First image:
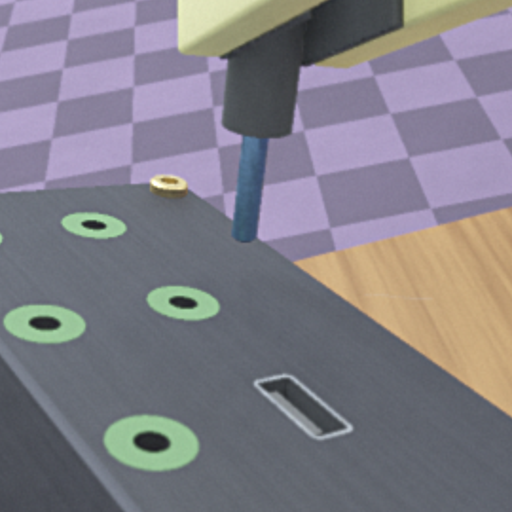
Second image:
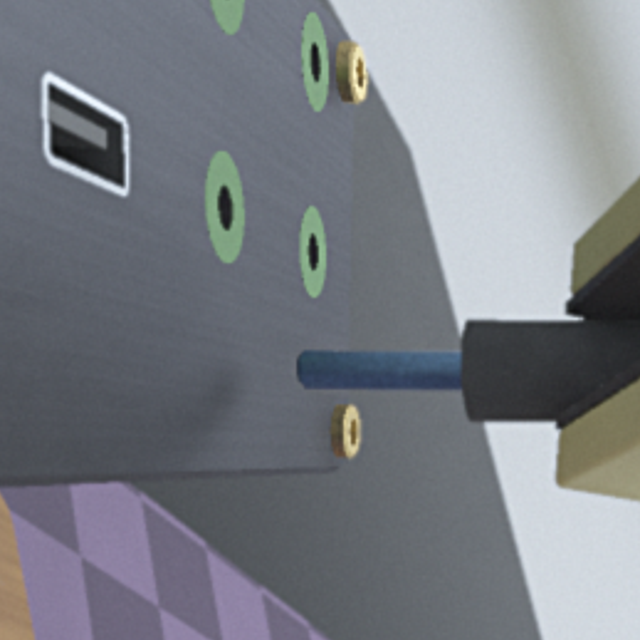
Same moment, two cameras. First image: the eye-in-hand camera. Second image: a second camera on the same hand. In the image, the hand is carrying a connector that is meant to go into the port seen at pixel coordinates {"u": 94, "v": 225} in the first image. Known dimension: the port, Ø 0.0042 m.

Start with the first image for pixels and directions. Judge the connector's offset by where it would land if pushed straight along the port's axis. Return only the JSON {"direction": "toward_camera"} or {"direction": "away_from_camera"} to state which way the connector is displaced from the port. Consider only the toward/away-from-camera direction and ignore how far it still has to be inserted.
{"direction": "toward_camera"}

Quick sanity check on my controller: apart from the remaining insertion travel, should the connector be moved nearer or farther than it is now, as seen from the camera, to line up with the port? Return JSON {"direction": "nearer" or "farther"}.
{"direction": "farther"}

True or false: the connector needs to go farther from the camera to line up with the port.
True

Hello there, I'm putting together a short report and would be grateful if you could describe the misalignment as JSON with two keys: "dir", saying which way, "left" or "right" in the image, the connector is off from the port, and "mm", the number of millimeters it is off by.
{"dir": "right", "mm": 23.4}

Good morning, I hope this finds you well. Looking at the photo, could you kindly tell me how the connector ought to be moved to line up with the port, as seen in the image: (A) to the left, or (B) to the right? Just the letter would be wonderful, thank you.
A

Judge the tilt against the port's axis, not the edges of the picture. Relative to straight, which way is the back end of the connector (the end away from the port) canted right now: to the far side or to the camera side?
Camera side

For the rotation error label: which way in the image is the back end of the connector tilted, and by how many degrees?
Left, 3°
